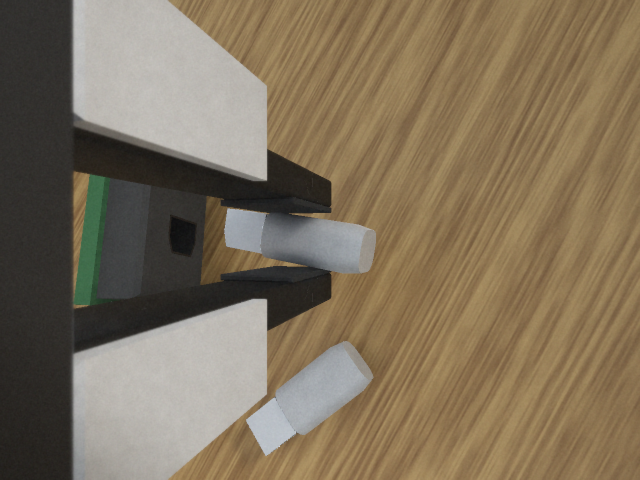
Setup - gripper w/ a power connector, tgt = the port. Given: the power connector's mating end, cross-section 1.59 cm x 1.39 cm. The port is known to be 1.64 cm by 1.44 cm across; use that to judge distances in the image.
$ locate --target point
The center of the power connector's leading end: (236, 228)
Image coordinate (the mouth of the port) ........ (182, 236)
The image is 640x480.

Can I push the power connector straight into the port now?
No. Tilt the power connector's back end 12° toward the top of the picture and 2° further from the camera, pivoting on its tip. Turn it 10° clockwise, as seen from its back end. Move the power connector 2.3 mm toward the bottom of the picture and 13.9 mm further from the camera. Then slide it straight in.

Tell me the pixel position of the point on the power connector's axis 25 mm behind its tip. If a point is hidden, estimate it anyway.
(296, 238)

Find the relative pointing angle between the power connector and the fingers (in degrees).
85°

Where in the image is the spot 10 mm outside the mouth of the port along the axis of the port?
(201, 235)

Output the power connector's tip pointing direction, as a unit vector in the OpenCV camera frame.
[-0.92, -0.16, 0.37]

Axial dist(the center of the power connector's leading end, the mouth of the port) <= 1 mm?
No

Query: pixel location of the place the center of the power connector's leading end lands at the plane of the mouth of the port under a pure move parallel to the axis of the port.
(160, 232)

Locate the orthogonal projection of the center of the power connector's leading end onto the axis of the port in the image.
(255, 232)
